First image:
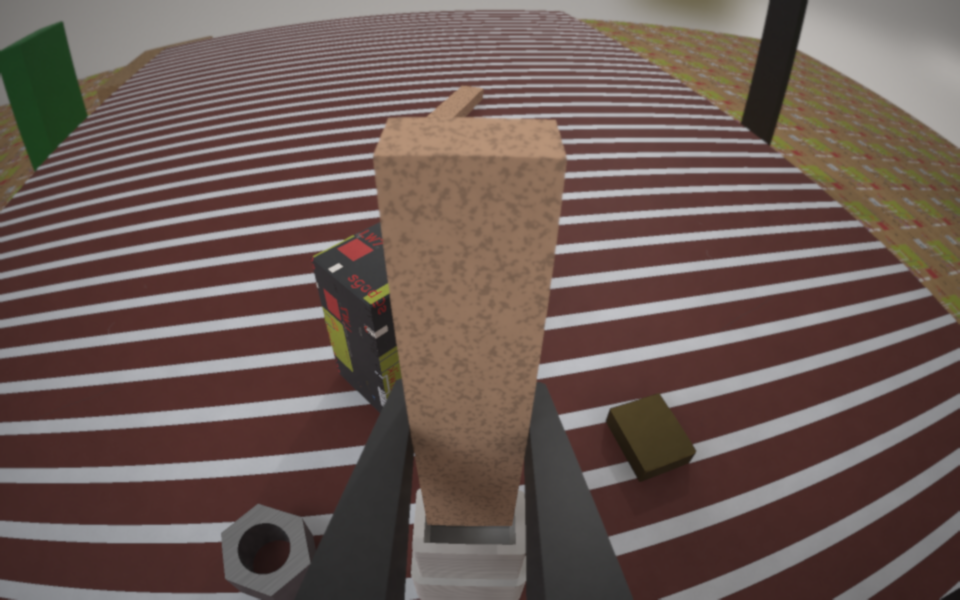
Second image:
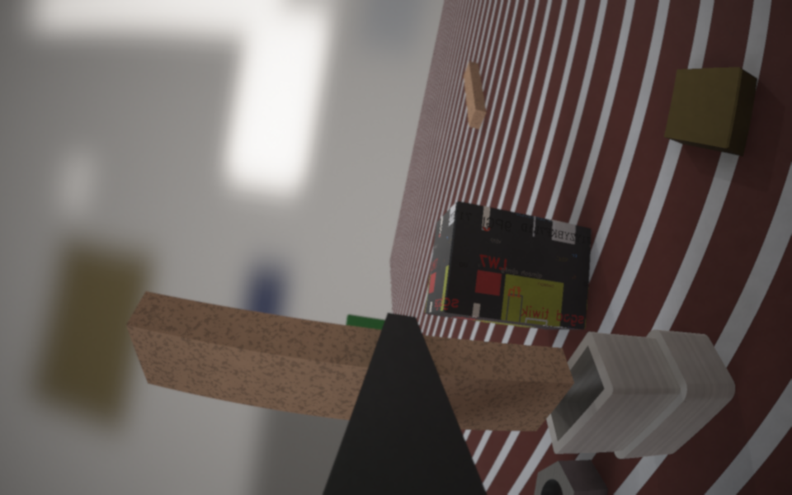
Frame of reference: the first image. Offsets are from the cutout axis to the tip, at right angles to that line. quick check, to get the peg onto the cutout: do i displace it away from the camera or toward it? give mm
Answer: toward the camera, 1.0 mm
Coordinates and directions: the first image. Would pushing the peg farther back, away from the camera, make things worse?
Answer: Yes
